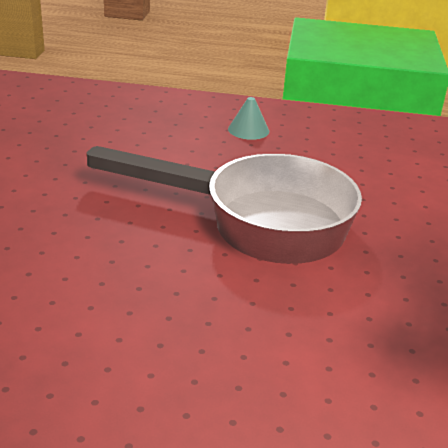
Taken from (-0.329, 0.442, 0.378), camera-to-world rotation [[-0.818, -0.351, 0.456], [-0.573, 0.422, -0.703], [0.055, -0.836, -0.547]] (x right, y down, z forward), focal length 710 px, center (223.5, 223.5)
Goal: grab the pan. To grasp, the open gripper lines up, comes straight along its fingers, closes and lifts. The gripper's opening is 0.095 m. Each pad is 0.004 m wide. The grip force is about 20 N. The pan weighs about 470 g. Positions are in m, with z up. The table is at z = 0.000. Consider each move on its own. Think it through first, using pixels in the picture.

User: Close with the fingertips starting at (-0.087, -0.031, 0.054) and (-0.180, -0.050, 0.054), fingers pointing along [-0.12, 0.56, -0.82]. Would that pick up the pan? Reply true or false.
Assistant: Open fingertips: (287, 207) and (395, 236)
Their height above the table: 0.054 m
Way in: clear.
Between the pads: nothing. They close 0.014 m short of it.
Answer: false

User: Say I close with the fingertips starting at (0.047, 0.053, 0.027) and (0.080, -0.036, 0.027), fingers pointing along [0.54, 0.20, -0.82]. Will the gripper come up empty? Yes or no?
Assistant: Open fingertips: (108, 220) and (144, 172)
Their height above the table: 0.027 m
Way in: a finger hits the pan at (153, 164).
Answer: Yes
